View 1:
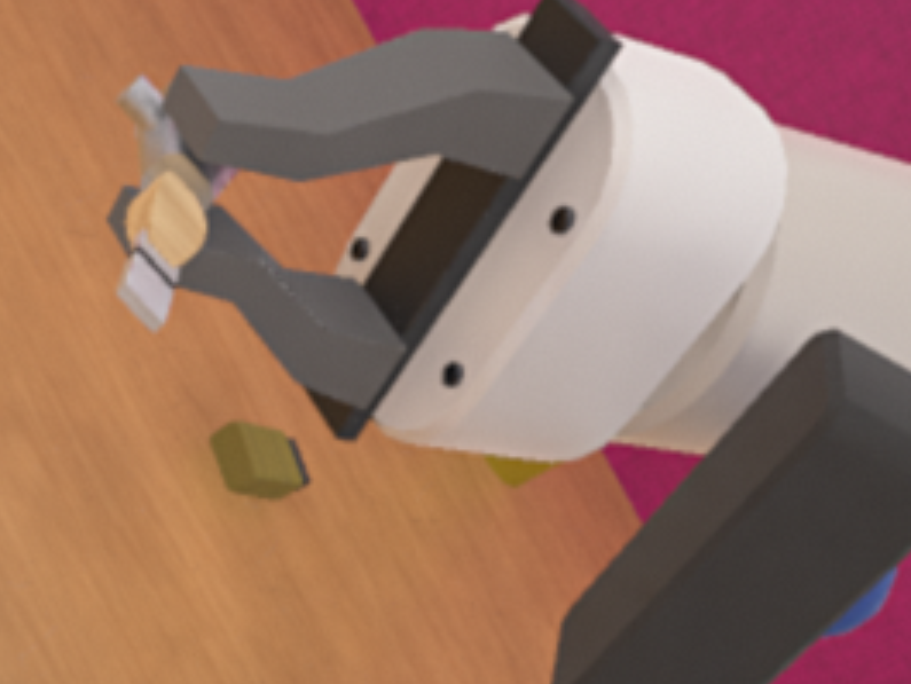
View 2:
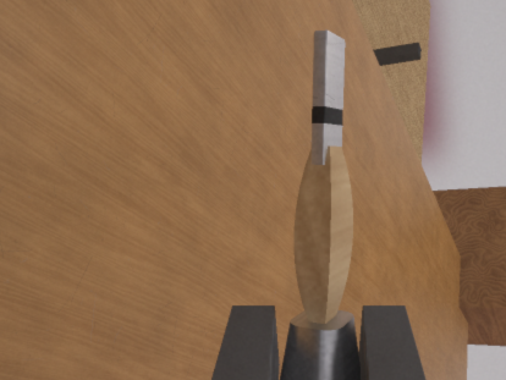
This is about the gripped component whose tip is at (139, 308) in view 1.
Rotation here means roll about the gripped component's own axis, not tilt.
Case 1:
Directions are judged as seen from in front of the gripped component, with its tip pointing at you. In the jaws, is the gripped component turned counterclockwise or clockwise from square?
clockwise
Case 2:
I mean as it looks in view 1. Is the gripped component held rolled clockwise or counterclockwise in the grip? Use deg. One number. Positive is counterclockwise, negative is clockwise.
-22
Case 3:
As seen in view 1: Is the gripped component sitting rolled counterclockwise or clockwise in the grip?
clockwise
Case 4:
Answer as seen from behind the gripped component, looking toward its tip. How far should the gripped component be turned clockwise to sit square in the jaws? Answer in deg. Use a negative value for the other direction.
+22
